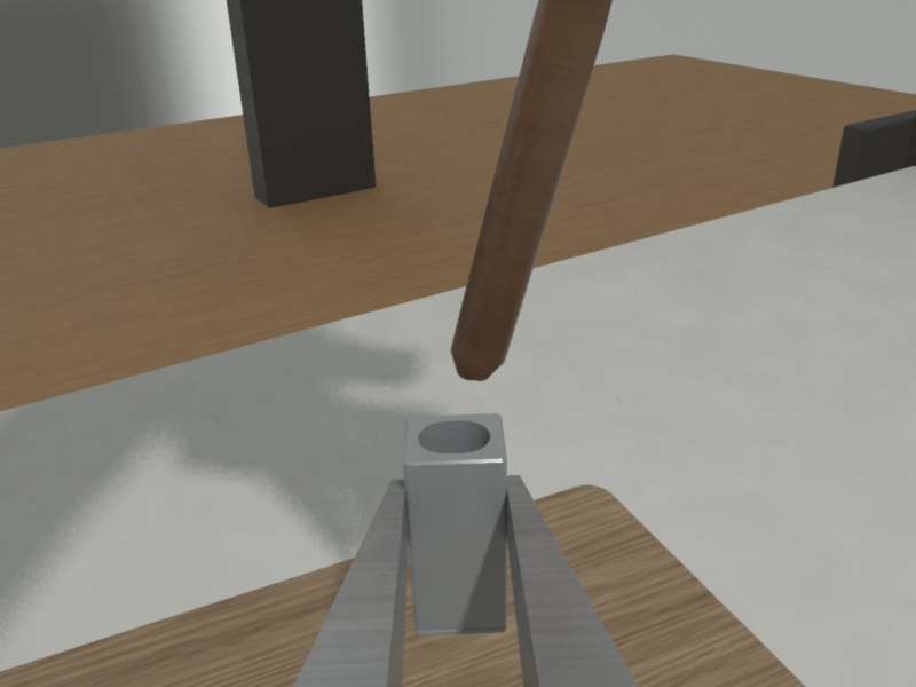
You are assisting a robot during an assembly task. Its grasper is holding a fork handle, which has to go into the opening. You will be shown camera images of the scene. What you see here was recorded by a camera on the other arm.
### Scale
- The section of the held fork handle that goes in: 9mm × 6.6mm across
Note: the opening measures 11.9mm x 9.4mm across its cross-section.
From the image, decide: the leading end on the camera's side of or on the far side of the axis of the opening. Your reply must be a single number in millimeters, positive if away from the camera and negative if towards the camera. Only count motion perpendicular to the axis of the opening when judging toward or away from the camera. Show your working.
Leading end at [472, 373], opening at [454, 436]
Gap along the axis ≈ 10.2 mm
Pushed straight in, it lands at [473, 426]
Its miss has a component of 10.1 px away from the camera
Scale that way ≈ 3.37 px/mm
Offset = 10.1 / 3.37 = 3.0 mm
So: +3.0
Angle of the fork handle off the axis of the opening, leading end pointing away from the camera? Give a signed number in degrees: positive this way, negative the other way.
+8
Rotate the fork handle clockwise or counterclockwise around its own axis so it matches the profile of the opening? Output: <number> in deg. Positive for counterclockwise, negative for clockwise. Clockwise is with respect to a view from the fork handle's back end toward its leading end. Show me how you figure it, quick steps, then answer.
Across its leading end, its midline runs from [456, 372] to [488, 374]
Matched to the opening, that would run from [456, 370] to [489, 375]
So it's rolled about 10° counterclockwise
So: -10
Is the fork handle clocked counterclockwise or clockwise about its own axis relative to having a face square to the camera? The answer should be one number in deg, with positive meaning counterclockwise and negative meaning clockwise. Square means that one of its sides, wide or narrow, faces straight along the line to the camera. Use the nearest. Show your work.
Across its leading end, its midline runs from [456, 372] to [488, 374]
Square to the camera, that would run from [456, 368] to [488, 377]
So it's rolled about 20° counterclockwise
So: +20
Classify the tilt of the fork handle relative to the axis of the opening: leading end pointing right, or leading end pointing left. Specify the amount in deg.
13 degrees left
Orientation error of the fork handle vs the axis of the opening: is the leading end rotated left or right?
left
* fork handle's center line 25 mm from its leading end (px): [510, 238]
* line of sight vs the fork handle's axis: 54 degrees
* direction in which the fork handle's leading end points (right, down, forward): [-0.20, 0.80, 0.57]
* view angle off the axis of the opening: 56 degrees
